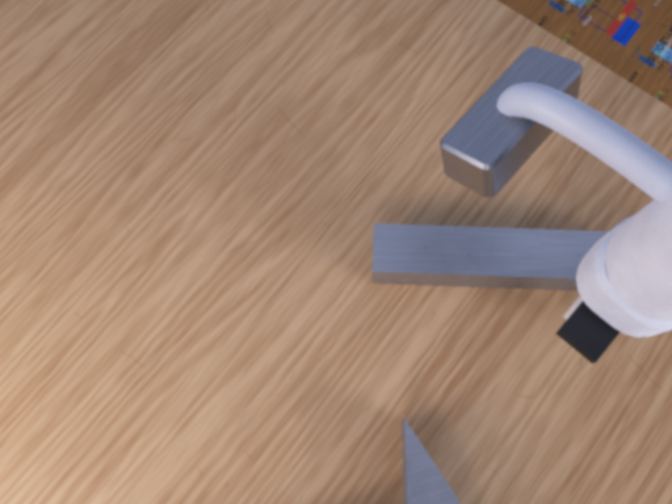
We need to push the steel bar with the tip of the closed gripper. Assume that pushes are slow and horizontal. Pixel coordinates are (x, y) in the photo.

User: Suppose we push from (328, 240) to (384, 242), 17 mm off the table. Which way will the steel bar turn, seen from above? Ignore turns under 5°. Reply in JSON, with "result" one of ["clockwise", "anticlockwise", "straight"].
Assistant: {"result": "straight"}
